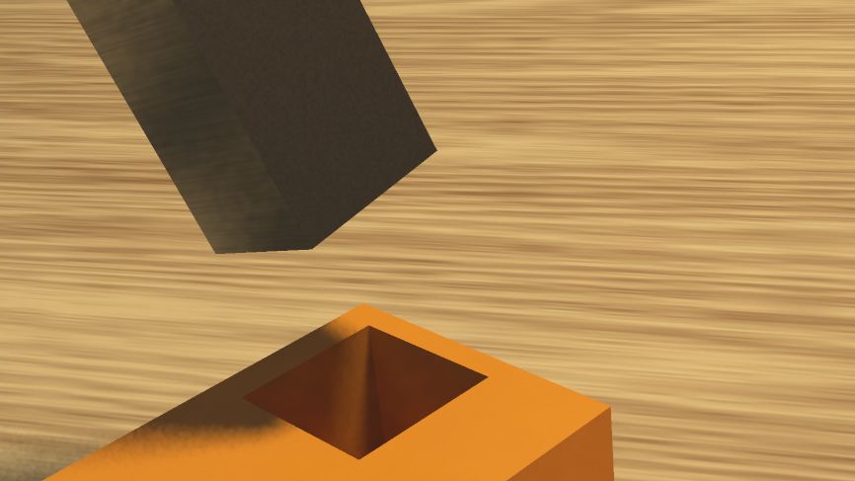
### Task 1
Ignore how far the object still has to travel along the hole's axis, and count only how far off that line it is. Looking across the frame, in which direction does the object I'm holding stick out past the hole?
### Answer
To the left.

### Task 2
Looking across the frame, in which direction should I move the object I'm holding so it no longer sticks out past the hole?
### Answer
To the right.

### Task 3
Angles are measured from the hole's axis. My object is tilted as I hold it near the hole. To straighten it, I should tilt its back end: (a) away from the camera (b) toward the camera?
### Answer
b

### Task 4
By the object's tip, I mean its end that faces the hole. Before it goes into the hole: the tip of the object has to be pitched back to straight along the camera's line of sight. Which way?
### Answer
Away from the lens

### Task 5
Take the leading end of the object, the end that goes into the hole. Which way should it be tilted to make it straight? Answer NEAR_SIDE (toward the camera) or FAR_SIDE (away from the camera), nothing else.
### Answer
FAR_SIDE

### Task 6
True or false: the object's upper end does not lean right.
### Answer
true

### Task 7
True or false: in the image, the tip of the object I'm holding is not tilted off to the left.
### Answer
True

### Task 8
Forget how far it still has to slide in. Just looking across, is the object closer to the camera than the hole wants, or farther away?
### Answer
farther away

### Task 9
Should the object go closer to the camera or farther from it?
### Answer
Closer
